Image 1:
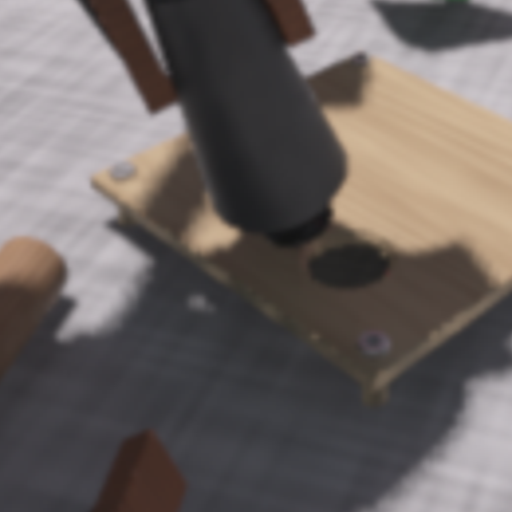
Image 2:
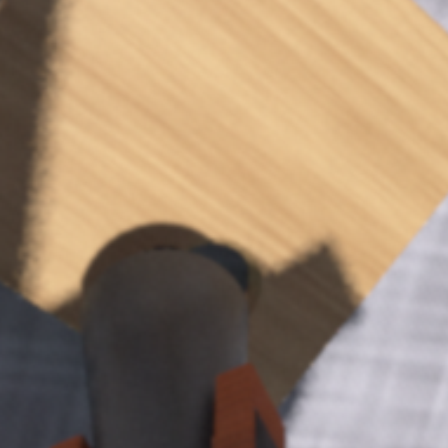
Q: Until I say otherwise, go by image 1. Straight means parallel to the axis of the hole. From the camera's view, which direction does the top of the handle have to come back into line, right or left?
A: Right
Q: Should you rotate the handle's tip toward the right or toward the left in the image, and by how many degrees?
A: Toward the left, 15.3°
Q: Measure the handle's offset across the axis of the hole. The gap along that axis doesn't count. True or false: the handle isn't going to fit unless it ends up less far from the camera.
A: True
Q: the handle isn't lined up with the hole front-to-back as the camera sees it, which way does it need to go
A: forward, toward the camera
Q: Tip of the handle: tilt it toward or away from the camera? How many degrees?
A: Toward, 8.0°
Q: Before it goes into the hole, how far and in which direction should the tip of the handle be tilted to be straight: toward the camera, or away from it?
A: 8.0° toward the camera
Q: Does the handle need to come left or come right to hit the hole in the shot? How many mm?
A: Right, 9.8 mm
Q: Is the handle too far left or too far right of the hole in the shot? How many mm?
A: Left, 9.8 mm
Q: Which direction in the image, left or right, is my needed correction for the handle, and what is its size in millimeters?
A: Right, 9.8 mm
